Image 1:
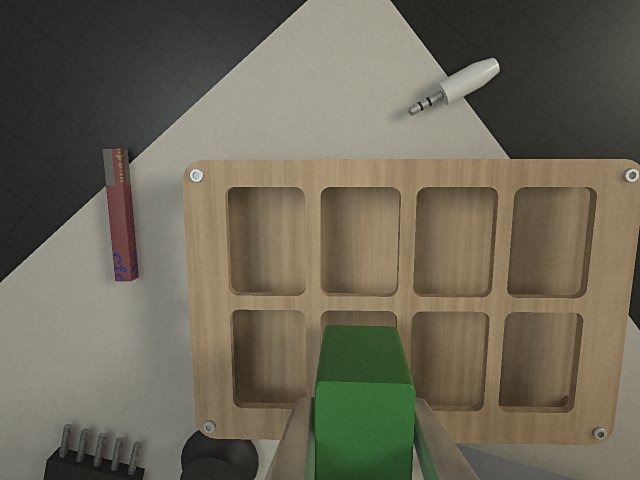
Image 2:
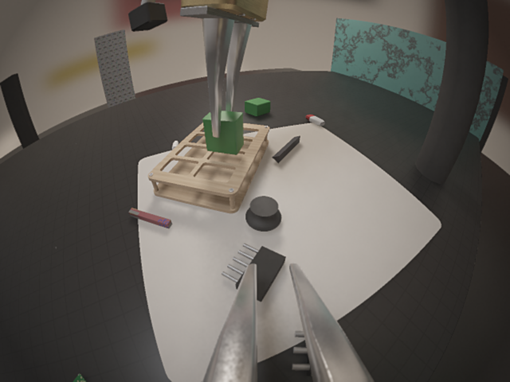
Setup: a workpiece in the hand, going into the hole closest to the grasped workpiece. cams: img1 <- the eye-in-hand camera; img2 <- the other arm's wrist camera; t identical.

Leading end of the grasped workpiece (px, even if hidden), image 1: (359, 375)
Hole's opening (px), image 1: (358, 361)
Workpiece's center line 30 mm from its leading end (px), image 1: (362, 426)
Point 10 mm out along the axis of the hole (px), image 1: (359, 374)
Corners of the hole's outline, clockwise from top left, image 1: (320, 310), (397, 311), (394, 410), (320, 409)
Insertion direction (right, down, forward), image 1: [0.03, -0.17, 0.98]
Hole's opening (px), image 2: (226, 155)
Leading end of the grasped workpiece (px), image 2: (225, 147)
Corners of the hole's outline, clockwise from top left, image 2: (215, 147), (245, 151), (238, 164), (205, 159)
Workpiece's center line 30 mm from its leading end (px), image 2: (223, 123)
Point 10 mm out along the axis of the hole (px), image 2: (225, 148)
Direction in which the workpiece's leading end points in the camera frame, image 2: [0.00, 0.72, 0.69]
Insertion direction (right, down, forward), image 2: [-0.01, 0.75, 0.66]
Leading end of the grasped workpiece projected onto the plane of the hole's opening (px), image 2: (226, 155)
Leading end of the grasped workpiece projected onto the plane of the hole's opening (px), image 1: (358, 361)
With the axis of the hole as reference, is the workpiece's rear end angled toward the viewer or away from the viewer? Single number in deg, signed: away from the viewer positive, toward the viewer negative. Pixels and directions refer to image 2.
-2
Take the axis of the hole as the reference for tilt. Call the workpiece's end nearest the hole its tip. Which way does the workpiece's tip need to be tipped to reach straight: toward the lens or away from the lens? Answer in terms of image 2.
Toward the lens, by 2°.
